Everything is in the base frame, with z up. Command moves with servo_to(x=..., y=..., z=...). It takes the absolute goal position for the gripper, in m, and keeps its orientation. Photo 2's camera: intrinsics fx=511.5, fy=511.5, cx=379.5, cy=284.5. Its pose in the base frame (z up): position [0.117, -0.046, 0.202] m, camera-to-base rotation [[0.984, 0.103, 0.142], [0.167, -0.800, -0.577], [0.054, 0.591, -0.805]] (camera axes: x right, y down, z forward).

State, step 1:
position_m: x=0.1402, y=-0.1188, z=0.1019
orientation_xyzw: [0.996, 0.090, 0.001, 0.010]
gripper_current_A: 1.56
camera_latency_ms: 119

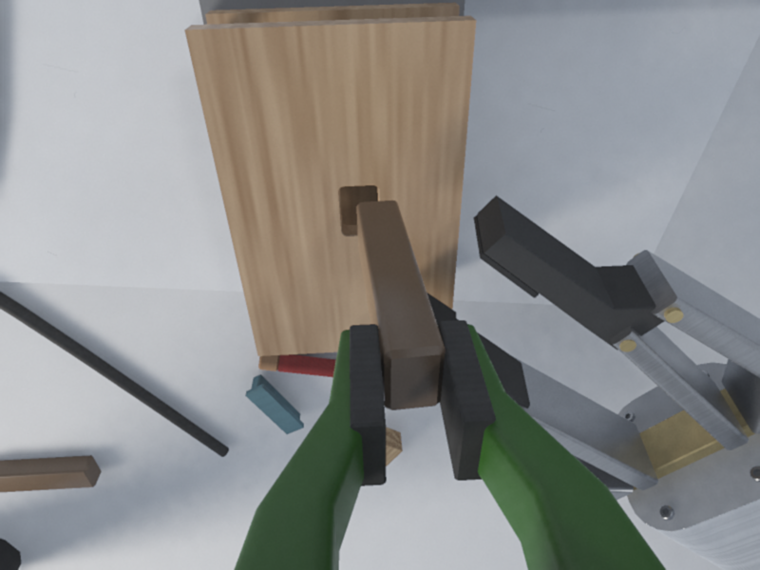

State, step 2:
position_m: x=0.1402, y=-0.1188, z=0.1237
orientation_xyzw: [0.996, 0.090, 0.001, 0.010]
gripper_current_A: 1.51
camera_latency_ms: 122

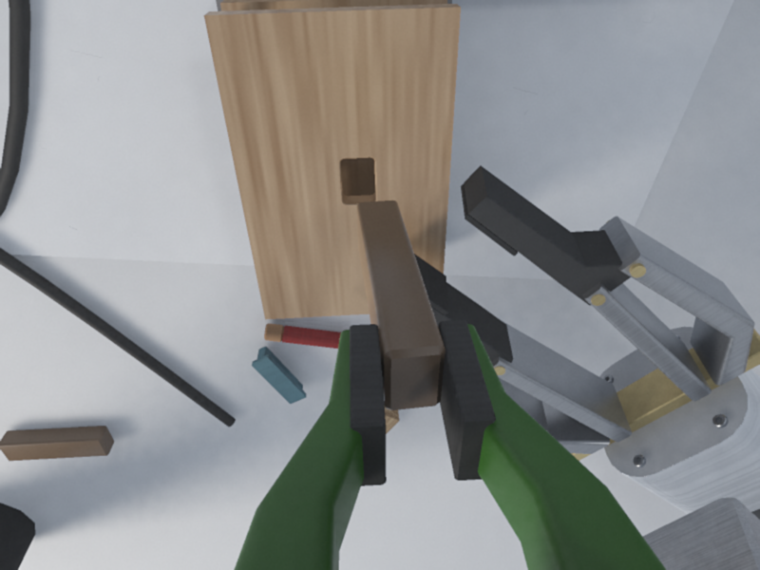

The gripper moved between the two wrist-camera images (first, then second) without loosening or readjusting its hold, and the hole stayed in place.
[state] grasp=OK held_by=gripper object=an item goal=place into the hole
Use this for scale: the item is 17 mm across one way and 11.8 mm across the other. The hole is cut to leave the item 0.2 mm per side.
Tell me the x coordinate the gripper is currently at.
0.1402
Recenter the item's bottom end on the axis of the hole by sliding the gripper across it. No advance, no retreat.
servo_to(x=0.1358, y=-0.1219, z=0.1237)
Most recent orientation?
[0.996, 0.090, 0.001, 0.010]
